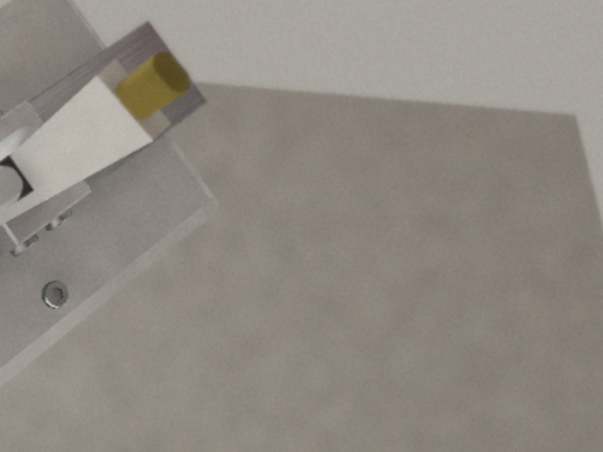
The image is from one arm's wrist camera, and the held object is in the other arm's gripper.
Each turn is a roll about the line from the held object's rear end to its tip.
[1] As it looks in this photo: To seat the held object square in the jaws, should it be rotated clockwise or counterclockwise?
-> Clockwise
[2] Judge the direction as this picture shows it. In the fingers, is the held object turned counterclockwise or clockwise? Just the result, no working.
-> Counterclockwise
